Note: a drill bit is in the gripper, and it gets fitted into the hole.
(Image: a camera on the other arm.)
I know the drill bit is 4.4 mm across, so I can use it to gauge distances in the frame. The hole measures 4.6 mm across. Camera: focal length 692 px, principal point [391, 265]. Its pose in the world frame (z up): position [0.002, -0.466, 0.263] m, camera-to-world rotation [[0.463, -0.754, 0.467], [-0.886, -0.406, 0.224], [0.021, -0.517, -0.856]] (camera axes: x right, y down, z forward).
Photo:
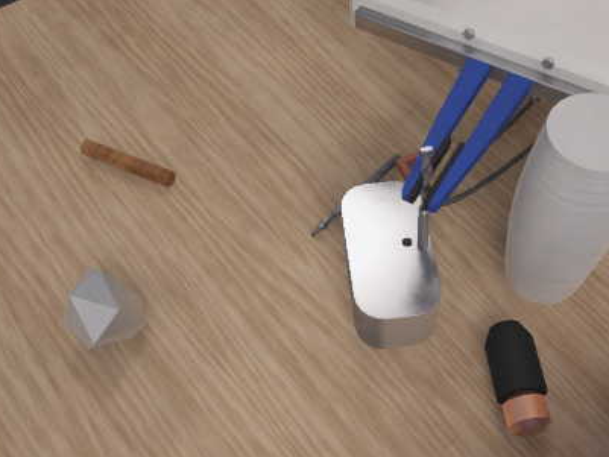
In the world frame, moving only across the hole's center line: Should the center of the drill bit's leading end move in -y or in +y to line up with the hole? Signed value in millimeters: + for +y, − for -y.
6.8
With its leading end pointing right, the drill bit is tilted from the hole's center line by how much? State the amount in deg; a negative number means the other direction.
2
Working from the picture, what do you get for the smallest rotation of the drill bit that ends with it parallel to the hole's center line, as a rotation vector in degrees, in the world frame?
[2, 1, 0]
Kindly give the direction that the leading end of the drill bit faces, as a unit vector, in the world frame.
[0.02, -0.03, -1.00]
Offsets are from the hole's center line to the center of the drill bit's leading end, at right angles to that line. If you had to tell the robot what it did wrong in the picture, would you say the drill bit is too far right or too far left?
I'd say it's too far right.
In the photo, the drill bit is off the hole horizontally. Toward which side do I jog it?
The left side
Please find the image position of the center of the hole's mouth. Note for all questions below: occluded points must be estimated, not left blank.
[407, 242]
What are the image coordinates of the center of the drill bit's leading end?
[422, 247]
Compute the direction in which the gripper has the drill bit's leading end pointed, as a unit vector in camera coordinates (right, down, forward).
[0.01, 0.52, 0.86]
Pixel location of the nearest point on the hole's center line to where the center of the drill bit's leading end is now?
[407, 242]
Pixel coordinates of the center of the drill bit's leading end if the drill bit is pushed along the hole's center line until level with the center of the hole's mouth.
[422, 248]
